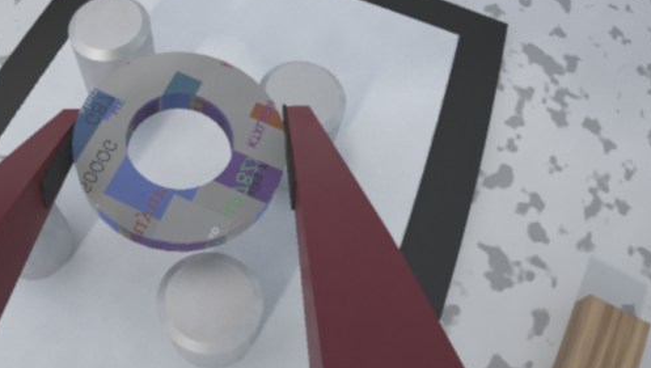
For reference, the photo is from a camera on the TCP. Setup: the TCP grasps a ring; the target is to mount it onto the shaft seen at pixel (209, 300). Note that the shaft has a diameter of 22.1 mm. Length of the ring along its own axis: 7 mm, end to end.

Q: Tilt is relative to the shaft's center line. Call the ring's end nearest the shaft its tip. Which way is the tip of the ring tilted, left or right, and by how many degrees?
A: Left, 5 degrees

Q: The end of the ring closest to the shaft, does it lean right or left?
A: It leans left.

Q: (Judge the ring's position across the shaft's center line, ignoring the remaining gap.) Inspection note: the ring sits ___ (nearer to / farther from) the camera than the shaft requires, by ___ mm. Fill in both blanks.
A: Farther from, 31.6 mm

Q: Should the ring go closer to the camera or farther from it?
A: Closer

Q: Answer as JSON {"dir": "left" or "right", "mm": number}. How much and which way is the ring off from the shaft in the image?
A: {"dir": "left", "mm": 1.6}

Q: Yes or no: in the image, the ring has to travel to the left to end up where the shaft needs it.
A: No

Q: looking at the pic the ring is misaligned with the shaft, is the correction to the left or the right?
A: to the right
